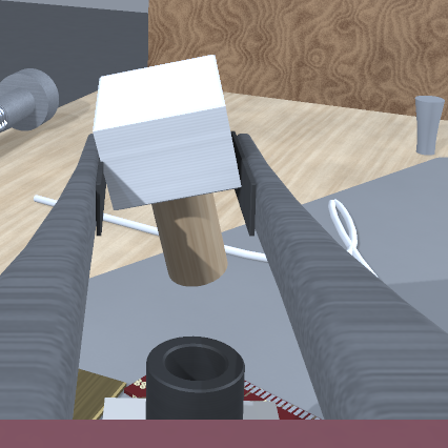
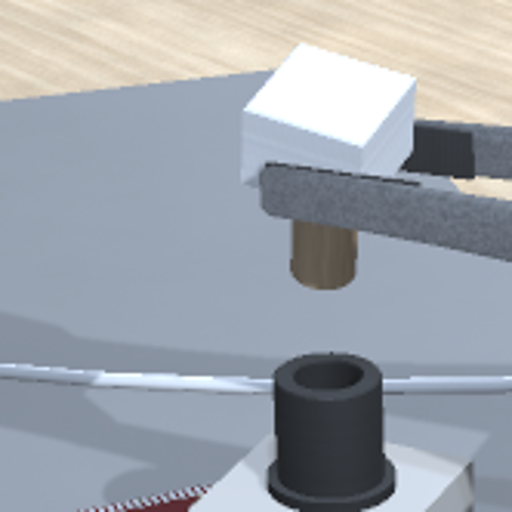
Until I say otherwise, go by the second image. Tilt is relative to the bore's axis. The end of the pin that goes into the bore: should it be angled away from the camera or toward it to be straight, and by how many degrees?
Toward the camera, 16°
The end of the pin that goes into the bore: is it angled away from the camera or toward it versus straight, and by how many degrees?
Away from the camera, 16°
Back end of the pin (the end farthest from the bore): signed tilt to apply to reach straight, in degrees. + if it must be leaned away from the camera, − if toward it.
16°
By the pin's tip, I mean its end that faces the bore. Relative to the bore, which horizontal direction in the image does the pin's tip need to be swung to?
Right
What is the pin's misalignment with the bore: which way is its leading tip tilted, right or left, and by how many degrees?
Left, 3 degrees
